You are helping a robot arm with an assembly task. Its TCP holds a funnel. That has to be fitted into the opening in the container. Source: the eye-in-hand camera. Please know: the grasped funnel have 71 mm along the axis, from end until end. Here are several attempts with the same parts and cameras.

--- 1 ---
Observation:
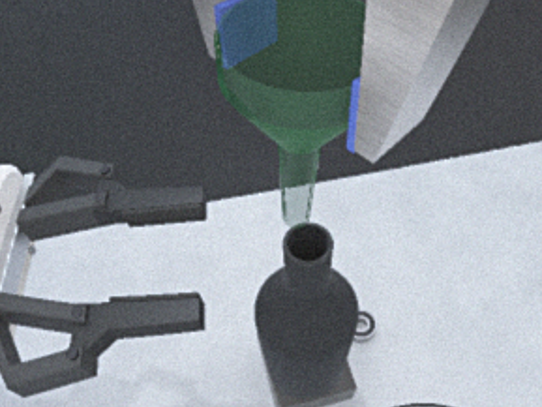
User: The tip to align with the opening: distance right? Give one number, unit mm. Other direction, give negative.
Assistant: +4.1
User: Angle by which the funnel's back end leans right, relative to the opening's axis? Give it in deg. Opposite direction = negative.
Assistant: +2
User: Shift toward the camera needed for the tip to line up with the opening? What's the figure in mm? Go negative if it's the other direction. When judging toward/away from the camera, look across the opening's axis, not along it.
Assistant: +0.1
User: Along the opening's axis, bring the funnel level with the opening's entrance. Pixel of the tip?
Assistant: (296, 242)
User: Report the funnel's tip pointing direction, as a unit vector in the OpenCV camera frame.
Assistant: [-0.05, 0.61, 0.79]
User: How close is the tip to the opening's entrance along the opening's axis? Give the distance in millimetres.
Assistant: 16.8 mm

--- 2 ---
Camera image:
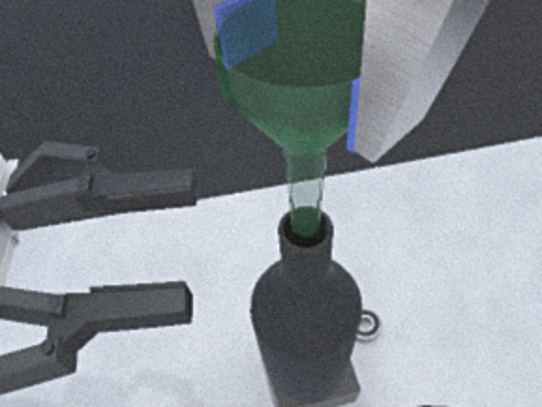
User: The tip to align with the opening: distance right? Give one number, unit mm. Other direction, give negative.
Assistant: 0.0
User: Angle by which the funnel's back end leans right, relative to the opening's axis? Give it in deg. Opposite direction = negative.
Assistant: 0
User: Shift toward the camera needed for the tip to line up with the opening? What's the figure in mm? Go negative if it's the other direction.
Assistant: 0.0
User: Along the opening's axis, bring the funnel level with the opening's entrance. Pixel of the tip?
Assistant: (305, 228)
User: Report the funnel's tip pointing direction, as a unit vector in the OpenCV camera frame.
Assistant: [0.00, 0.65, 0.76]
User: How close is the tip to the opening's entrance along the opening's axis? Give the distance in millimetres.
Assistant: 2.1 mm

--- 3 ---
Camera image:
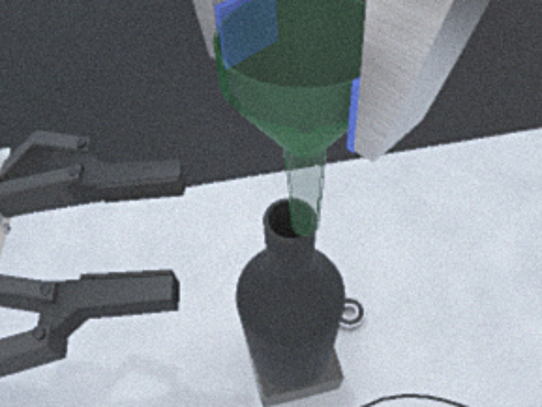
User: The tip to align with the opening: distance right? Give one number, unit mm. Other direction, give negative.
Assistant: -5.2
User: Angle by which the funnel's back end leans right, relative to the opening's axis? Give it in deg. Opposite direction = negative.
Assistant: -2
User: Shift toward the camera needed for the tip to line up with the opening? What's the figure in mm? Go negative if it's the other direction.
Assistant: -4.6
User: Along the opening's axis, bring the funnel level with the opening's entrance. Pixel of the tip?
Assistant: (305, 231)
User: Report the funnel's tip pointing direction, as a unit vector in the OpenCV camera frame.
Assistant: [0.00, 0.65, 0.76]
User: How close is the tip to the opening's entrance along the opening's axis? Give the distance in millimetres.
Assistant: 4.3 mm

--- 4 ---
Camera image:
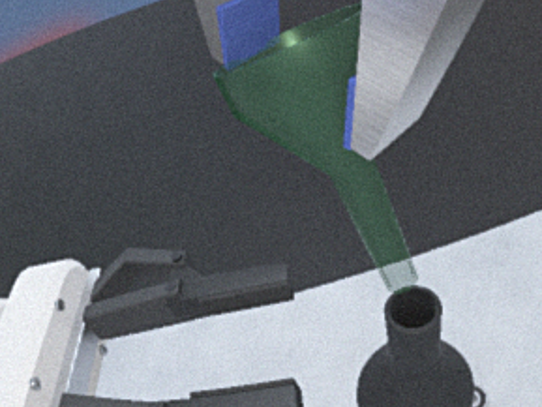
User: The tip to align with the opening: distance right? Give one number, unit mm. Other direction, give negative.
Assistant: +2.7
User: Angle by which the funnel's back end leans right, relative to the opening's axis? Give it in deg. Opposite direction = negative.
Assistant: -15
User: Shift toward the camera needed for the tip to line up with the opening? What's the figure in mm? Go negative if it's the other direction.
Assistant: -3.1
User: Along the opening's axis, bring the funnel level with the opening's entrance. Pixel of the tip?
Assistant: (404, 317)
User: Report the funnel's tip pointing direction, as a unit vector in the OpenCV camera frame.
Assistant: [0.41, 0.84, 0.35]
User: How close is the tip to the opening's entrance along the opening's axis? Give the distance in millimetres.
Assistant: 18.3 mm

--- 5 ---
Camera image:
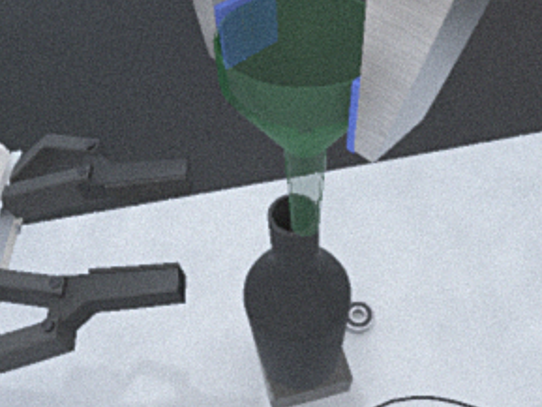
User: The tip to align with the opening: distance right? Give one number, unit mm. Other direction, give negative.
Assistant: -3.9
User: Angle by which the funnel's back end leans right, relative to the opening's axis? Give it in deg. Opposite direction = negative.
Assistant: 0
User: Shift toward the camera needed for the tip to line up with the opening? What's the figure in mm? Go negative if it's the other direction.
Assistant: -8.4
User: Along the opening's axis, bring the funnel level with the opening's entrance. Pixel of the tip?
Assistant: (305, 234)
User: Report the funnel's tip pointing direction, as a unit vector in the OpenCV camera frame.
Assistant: [0.00, 0.65, 0.76]
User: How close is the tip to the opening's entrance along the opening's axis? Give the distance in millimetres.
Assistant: 5.8 mm

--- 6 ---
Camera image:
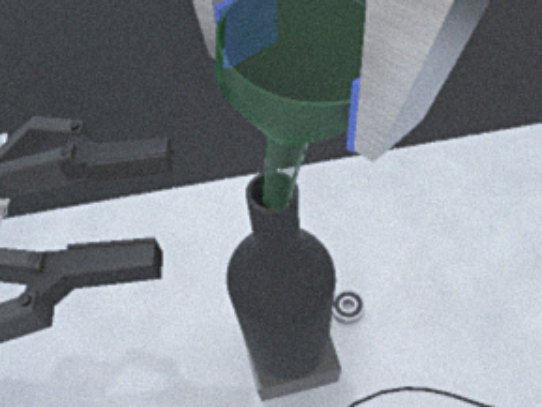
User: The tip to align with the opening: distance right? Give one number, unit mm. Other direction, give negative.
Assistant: -1.3
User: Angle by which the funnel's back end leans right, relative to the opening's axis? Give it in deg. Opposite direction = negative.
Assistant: +7
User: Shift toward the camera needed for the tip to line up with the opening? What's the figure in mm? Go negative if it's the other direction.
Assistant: -4.4
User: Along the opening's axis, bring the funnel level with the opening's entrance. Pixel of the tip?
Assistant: (276, 200)
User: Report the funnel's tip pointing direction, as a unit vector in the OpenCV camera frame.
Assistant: [-0.15, 0.53, 0.84]
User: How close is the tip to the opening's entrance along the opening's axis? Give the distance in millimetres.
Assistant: 1.1 mm

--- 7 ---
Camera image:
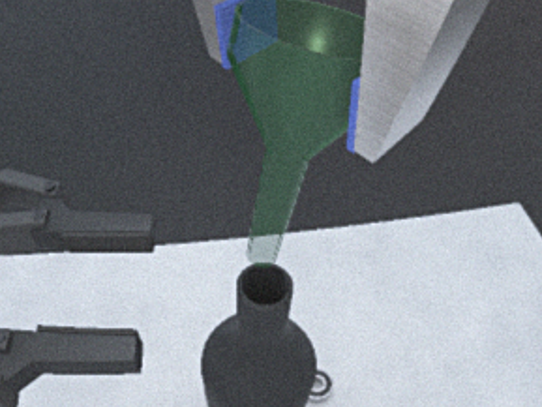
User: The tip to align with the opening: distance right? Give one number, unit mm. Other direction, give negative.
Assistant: +1.8
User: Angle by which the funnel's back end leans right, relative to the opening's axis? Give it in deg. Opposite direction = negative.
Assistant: +7
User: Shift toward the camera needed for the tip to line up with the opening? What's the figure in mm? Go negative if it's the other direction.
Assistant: +2.8
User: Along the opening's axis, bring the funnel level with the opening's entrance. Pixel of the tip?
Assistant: (259, 277)
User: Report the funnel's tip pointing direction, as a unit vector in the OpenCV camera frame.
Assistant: [-0.24, 0.80, 0.55]
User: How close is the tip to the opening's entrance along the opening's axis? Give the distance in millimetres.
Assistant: 11.4 mm

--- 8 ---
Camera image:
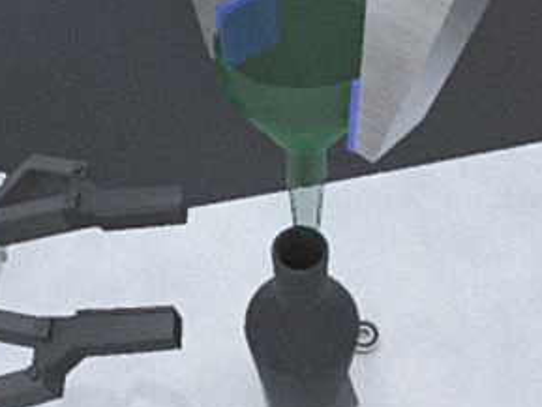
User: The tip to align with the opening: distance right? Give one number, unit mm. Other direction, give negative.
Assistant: -2.2
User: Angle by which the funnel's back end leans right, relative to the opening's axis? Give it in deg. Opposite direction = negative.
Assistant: 0
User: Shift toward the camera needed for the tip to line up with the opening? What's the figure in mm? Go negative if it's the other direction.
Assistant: +9.3
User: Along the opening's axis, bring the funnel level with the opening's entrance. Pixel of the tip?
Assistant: (306, 224)
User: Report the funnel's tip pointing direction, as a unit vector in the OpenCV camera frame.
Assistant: [0.01, 0.65, 0.76]
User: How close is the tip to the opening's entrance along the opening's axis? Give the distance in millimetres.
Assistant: 0.2 mm
